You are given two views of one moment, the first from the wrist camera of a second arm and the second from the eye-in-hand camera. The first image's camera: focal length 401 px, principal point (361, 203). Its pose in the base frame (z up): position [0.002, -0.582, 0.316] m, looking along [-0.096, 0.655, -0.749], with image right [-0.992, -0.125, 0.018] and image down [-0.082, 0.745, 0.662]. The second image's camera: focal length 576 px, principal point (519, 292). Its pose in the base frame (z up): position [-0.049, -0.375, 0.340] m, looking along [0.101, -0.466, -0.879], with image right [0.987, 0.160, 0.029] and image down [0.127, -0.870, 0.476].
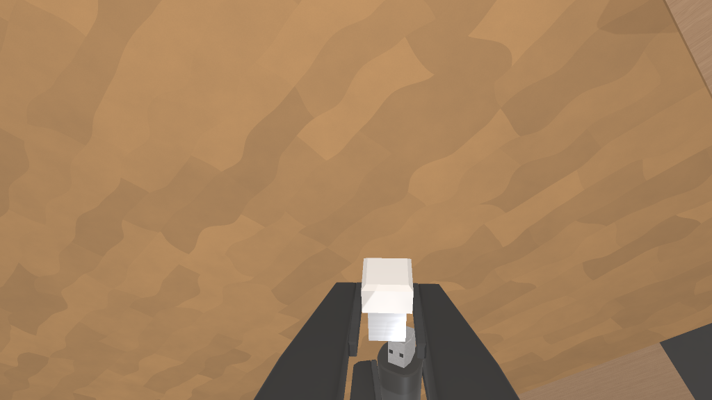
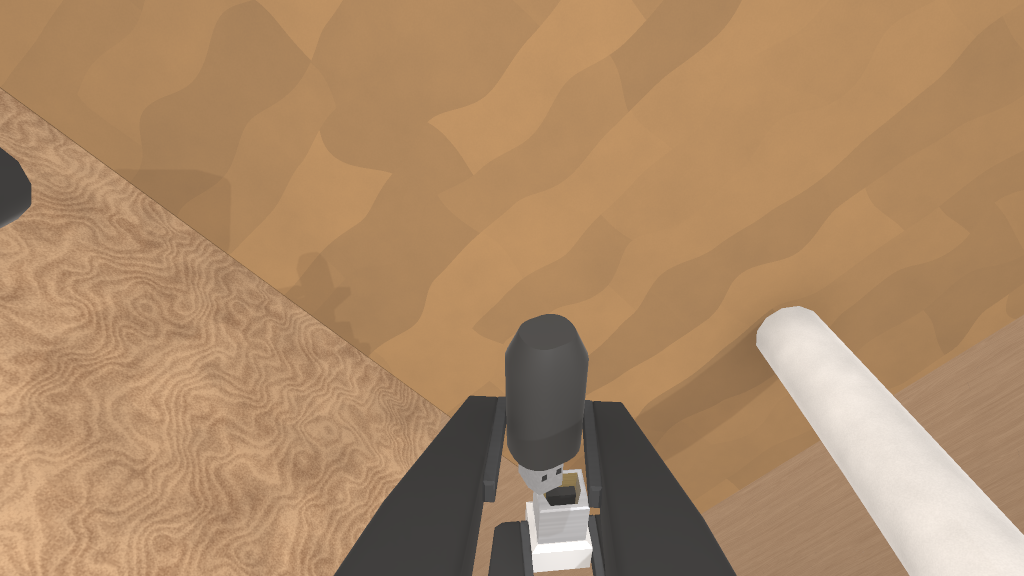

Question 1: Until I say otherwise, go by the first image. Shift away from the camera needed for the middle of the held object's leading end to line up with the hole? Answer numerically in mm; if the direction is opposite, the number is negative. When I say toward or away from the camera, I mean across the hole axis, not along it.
-1.0

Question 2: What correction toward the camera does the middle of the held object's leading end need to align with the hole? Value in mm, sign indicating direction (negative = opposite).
+1.0

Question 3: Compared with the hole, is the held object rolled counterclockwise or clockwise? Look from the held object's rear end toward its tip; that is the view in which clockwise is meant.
Counterclockwise
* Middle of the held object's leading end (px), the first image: (400, 333)
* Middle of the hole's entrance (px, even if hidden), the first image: (387, 328)
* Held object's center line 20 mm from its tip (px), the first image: (399, 371)
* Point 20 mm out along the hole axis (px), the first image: (386, 367)
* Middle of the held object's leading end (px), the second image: (542, 478)
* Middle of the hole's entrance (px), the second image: (561, 489)
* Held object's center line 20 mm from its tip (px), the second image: (544, 417)
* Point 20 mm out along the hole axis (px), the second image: (566, 430)
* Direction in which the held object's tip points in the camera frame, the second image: [0.00, 0.80, 0.60]
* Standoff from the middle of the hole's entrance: 3.3 mm
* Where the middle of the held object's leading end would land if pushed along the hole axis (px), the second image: (541, 486)
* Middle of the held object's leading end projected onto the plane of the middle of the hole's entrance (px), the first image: (400, 326)
